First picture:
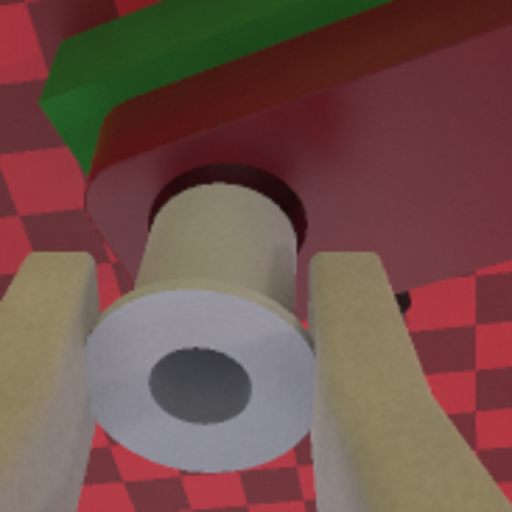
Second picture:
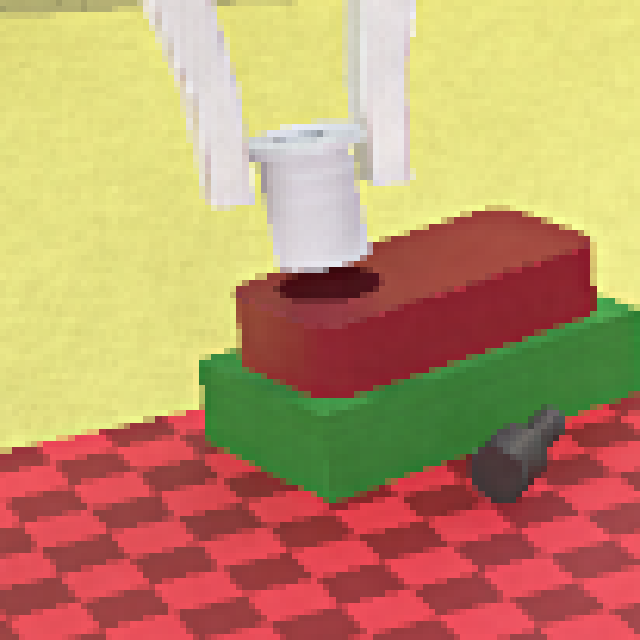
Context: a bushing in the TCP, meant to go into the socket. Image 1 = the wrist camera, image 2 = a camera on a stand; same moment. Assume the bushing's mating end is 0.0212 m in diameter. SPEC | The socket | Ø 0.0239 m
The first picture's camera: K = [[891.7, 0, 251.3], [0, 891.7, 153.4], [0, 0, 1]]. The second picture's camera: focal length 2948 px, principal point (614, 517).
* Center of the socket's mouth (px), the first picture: (227, 226)
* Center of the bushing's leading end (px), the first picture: (223, 246)
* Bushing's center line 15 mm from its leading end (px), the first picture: (212, 313)
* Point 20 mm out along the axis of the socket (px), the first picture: (224, 325)
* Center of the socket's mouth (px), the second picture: (329, 284)
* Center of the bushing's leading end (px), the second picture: (323, 258)
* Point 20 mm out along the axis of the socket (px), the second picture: (321, 200)
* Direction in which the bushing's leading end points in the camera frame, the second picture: [0.15, 0.93, 0.32]
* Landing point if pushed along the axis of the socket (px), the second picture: (326, 283)
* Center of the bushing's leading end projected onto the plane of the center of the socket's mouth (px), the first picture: (224, 219)
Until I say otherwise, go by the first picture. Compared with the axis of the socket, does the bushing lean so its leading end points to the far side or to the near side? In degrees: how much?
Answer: 6° to the far side
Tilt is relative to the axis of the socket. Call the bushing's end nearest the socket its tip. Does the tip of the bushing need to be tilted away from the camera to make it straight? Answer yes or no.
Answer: no
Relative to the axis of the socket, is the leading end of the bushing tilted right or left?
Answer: Right
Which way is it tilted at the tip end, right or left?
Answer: right
